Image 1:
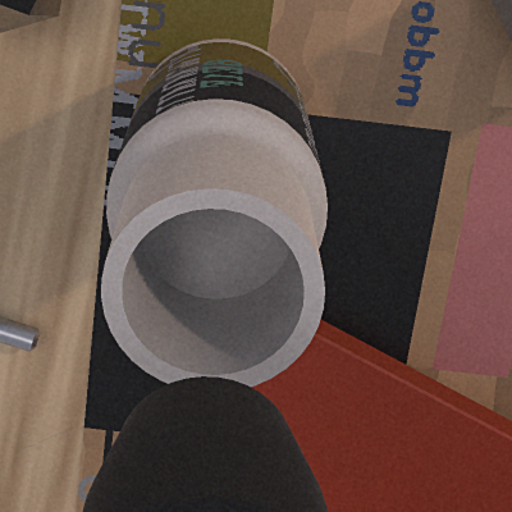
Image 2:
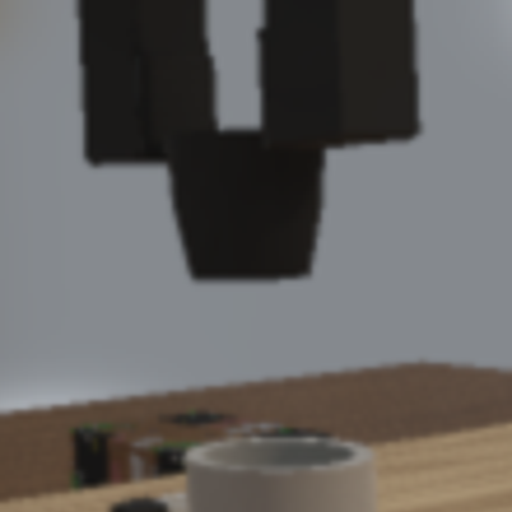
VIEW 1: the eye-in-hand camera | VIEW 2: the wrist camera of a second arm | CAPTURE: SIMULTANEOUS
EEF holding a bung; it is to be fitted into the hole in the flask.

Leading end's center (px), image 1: x=205, y=453
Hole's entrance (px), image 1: x=212, y=294
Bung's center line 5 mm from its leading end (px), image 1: x=205, y=481
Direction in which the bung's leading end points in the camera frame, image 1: [-0.01, -0.31, 0.95]
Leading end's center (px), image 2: x=250, y=277
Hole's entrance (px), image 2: x=278, y=453
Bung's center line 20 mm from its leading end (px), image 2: x=245, y=157
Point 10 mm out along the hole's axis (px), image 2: x=275, y=394
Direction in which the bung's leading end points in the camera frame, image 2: [0.05, 1.00, 0.04]
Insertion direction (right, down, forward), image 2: [0.05, 1.00, 0.01]
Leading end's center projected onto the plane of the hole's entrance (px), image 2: x=258, y=457
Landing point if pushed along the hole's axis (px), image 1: x=211, y=325

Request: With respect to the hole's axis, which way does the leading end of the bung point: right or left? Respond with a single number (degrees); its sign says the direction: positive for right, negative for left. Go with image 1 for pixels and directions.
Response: -1

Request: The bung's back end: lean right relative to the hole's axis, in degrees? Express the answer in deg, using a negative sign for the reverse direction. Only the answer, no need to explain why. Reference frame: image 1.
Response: 1

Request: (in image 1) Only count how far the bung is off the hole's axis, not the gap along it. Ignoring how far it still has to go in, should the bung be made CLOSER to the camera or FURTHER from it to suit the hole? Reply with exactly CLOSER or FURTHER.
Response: CLOSER

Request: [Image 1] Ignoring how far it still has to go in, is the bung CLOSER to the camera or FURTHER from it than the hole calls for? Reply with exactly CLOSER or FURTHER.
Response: FURTHER
